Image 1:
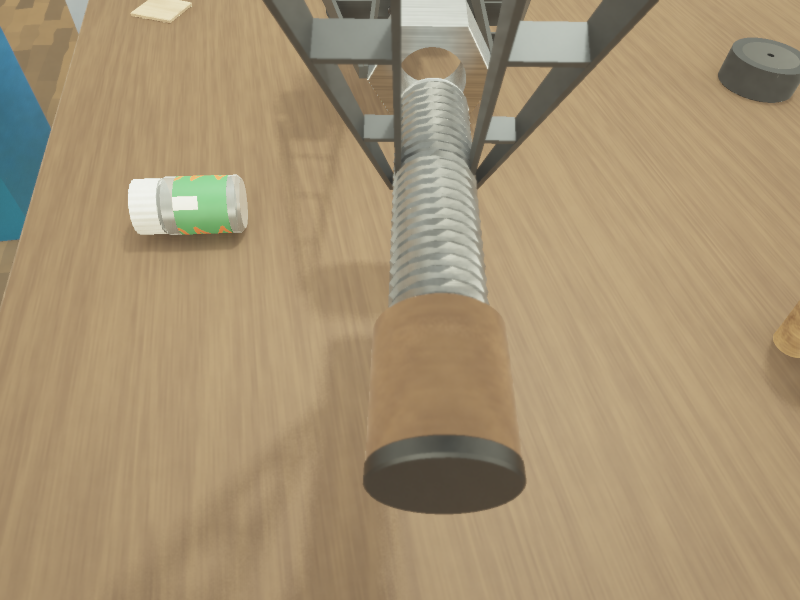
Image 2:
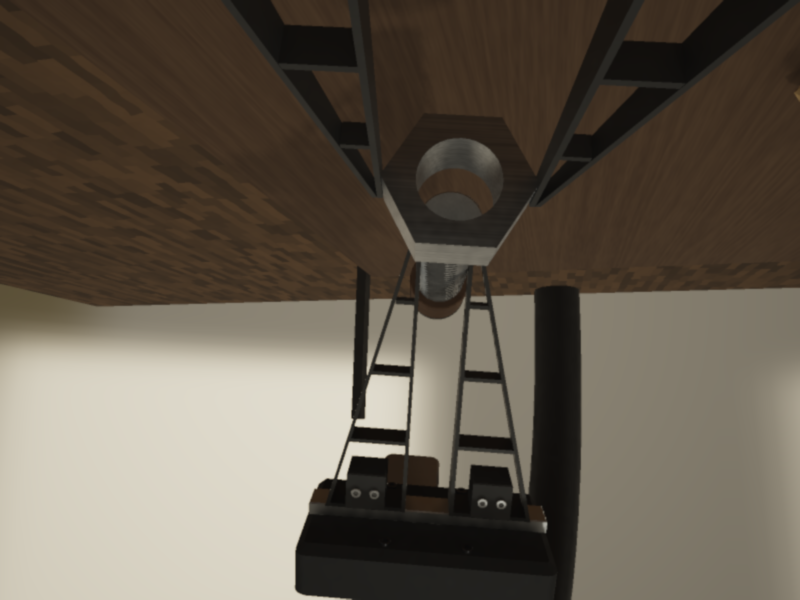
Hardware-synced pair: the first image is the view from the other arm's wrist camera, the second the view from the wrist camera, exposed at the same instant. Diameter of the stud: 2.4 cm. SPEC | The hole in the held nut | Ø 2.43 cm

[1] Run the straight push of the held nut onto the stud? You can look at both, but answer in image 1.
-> Yes. It's lined up and straight, so push it straight on.

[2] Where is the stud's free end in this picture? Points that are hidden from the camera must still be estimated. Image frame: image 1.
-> [431, 109]

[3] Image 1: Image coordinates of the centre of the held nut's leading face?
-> [431, 81]

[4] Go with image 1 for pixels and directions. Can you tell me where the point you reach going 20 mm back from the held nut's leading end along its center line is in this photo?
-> [430, 52]

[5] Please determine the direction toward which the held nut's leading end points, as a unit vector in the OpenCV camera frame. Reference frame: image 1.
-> [-0.02, 0.78, -0.63]

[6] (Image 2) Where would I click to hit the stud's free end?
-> [450, 222]

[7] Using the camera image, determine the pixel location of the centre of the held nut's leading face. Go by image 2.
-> [454, 204]

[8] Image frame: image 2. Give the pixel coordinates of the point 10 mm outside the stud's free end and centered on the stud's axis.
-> [452, 212]

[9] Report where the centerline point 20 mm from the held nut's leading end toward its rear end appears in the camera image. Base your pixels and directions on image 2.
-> [459, 179]

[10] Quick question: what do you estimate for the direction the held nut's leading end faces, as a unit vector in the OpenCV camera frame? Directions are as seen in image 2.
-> [0.03, 0.18, 0.98]

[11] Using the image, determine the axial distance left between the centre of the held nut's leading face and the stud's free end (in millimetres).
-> 17.4 mm

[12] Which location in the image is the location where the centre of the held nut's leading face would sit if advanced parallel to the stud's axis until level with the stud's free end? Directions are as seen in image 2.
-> [450, 222]

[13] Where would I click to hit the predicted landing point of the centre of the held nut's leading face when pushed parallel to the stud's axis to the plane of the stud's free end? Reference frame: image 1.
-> [431, 109]
